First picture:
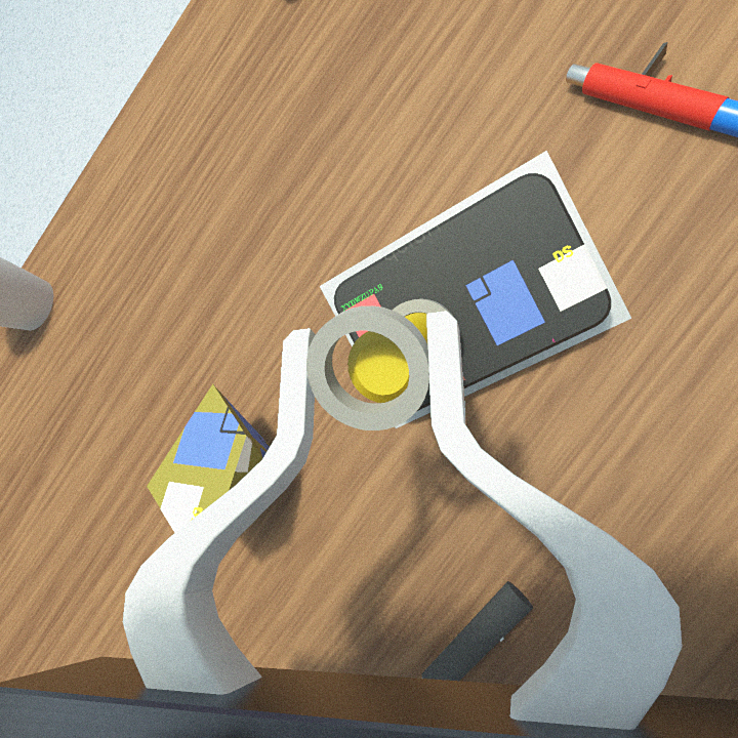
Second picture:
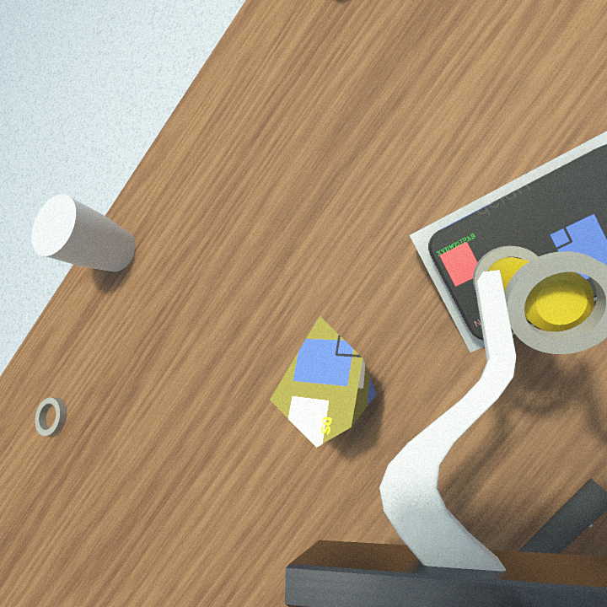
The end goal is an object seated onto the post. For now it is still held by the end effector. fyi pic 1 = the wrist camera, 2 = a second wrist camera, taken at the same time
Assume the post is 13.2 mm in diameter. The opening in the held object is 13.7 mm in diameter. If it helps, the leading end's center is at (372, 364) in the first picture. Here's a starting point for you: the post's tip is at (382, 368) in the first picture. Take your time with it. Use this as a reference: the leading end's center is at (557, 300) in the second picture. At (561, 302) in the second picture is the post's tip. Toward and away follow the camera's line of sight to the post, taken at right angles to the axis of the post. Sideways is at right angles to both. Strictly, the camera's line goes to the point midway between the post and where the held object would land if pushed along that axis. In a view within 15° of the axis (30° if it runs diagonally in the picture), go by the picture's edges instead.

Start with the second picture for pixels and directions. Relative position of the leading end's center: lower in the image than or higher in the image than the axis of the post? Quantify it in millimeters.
Higher, 0.1 mm

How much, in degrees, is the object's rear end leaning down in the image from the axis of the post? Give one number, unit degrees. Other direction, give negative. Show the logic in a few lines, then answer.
Leading end at (557, 300)
10 mm back along its center line: (576, 317)
If it were straight, that would be at (577, 309)
The difference has a component of 8.5 px down in the image
At about 5.94 px/mm, that's 8.5 / 5.94 = 1.4 mm
Its rear end leans asin(1.4 / 10) = 8° that way, so its leading end points up in the image
So: 8

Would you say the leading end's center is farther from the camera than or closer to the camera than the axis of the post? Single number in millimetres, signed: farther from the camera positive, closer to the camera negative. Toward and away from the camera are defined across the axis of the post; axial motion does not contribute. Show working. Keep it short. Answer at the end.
The second picture: leading end at (557, 300), post at (561, 302)
The first picture: leading end at (372, 364), post at (382, 368)
Let g be the gap along the axis, d the offset away from the second picture's camera, and s the offset downward in the second picture
s ≈ -0.1 mm
In the second picture it looks -0.9 mm out along the axis: 0.35 g + 0.94 d = -0.9
In the first picture it looks 1.0 mm out along the axis: 0.27 g - 0.43 d + 0.86 s = 1.0
Solving: g = 1.6 mm, d = -1.5 mm
So: -1.5
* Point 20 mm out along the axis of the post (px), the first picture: (348, 394)
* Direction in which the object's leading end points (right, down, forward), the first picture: [0.24, -0.32, 0.92]
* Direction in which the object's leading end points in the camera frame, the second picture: [0.24, -0.32, 0.92]
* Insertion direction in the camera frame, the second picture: [0.24, -0.17, 0.96]
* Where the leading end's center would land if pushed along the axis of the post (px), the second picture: (554, 298)
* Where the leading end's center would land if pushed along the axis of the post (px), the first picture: (374, 363)

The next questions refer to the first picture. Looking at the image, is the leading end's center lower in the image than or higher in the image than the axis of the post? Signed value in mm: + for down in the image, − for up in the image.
-0.7

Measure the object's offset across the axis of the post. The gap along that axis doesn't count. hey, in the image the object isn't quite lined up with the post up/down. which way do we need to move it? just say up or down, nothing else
down
